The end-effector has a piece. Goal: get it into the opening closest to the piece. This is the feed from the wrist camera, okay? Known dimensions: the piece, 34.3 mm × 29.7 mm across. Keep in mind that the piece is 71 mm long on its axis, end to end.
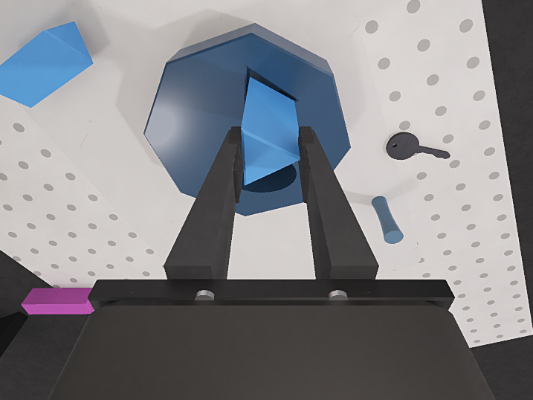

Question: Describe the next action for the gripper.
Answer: Twist the piece 4° clockwise, as seen from its back end. Move the piece 0.0018 m left and 0.0014 m towards the camera. Then slide it straight in.
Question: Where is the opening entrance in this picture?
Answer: (262, 97)
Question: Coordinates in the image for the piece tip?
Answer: (265, 100)
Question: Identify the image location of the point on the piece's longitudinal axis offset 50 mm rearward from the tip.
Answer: (263, 137)
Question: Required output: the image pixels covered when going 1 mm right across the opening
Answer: 1.5
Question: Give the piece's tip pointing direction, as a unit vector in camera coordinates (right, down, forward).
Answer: [0.00, -0.53, 0.85]
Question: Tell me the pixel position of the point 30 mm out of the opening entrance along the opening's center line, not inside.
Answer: (260, 117)
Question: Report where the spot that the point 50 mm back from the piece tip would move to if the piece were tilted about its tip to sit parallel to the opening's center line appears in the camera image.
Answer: (262, 136)
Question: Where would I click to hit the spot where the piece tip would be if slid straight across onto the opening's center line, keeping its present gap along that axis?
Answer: (262, 98)
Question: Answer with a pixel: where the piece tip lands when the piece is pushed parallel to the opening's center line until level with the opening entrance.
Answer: (265, 100)
